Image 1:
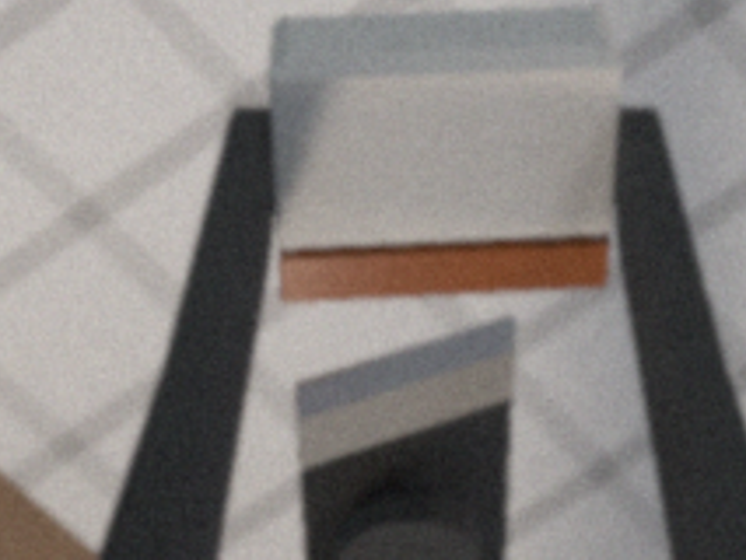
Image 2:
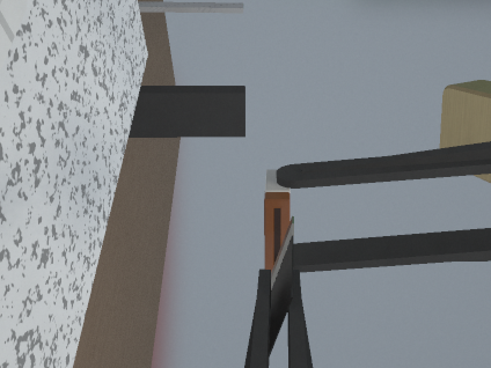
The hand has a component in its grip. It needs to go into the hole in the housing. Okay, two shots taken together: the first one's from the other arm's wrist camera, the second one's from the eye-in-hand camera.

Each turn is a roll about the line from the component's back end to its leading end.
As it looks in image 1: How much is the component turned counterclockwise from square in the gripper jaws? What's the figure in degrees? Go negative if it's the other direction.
17
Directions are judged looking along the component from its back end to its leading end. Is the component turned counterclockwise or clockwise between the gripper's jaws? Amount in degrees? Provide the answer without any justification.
clockwise, 17°
